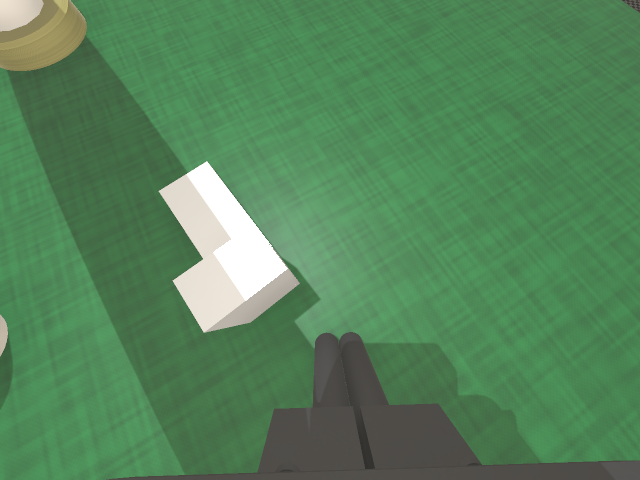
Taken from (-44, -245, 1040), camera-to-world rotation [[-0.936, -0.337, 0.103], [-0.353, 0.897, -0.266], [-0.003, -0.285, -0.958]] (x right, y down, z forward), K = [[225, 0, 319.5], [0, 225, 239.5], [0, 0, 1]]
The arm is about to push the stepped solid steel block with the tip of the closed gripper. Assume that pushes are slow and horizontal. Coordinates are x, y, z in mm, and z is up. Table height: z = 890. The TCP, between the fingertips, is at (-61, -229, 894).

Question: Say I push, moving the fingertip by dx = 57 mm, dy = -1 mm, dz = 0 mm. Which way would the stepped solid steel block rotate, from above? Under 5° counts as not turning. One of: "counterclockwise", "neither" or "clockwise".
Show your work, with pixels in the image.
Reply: The push goes from (338, 343) to (252, 307).
In the image, it goes mostly left.
The center of mass is at (237, 257). Projected to the push's height, it's at (246, 262).
The push's line passes below the center of mass.
Pushing left, below the center of mass, turns it clockwise.
Answer: clockwise
